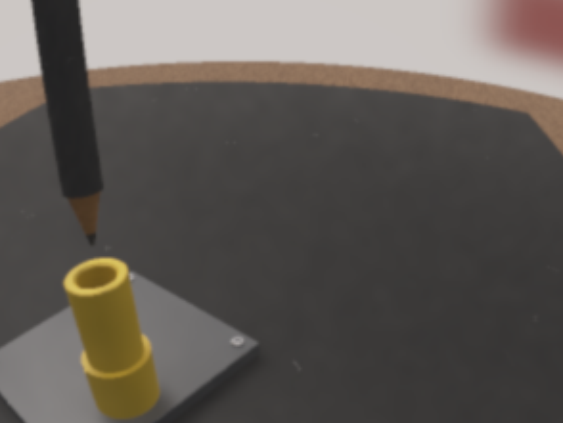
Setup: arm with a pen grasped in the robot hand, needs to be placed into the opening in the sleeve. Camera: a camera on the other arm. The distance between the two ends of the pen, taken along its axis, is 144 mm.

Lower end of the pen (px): [92, 244]
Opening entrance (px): [95, 275]
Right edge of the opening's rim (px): [116, 269]
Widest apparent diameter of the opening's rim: 43 px
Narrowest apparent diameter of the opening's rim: 22 px
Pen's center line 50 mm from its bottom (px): [62, 55]
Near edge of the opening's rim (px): [98, 286]
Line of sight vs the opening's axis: 59°
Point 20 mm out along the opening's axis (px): [80, 210]
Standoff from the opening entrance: 9 mm
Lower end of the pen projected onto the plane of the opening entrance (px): [99, 272]
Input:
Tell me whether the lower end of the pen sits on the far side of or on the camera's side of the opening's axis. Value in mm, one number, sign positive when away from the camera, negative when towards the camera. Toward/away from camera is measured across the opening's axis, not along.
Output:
1
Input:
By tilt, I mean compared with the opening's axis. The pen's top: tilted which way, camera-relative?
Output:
Away from the camera.
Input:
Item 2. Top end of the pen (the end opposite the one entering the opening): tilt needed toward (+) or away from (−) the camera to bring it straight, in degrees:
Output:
2°
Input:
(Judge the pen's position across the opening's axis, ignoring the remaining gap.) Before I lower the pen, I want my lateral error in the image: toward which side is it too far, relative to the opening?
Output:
The right.
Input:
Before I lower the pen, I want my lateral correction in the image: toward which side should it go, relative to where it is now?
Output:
The left.
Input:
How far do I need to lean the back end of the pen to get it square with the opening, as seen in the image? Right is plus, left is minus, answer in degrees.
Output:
-2°
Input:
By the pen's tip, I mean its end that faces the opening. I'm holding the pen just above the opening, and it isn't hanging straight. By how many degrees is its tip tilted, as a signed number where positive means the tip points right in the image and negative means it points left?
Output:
-2°
